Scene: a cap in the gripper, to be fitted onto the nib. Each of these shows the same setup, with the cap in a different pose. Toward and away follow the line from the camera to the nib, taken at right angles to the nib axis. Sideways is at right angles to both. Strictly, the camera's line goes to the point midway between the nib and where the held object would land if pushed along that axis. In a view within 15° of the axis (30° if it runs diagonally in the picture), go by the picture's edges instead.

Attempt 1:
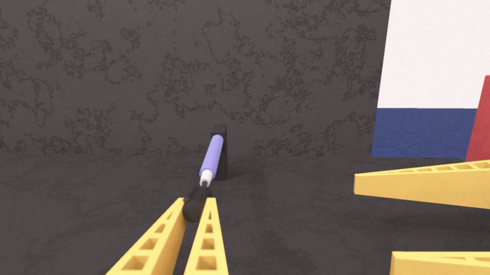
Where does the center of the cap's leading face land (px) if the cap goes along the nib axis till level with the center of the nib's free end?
(205, 186)

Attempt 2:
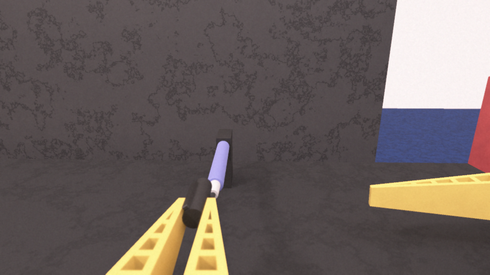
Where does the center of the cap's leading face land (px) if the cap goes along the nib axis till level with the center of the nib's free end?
(203, 185)

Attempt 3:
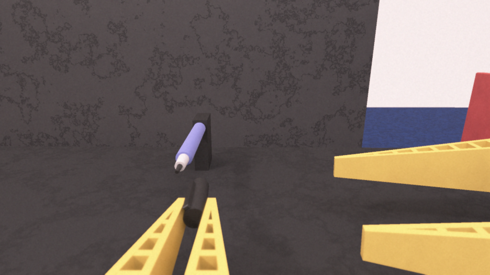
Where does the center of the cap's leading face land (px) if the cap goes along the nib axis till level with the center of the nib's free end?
(201, 180)

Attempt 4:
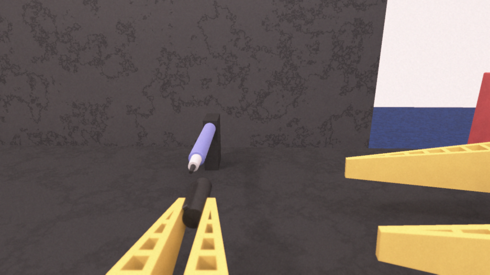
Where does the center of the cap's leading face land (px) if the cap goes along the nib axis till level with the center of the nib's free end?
(205, 178)

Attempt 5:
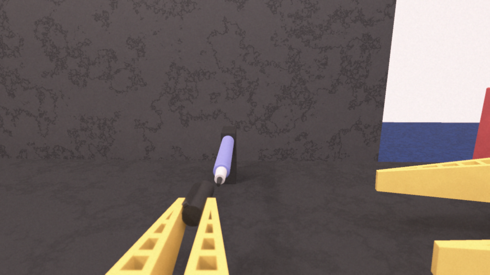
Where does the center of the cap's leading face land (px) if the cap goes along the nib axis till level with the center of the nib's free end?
(206, 186)

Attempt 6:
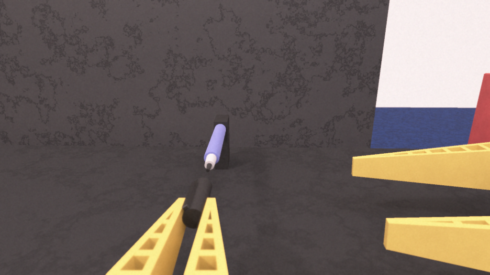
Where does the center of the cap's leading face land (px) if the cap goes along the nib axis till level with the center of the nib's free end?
(207, 170)

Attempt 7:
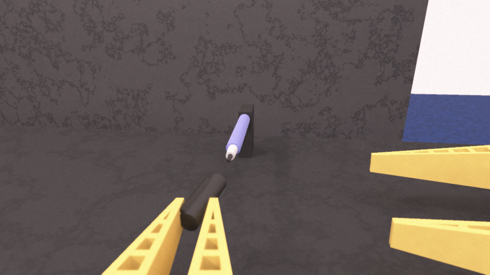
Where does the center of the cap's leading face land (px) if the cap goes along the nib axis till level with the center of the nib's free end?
(228, 155)
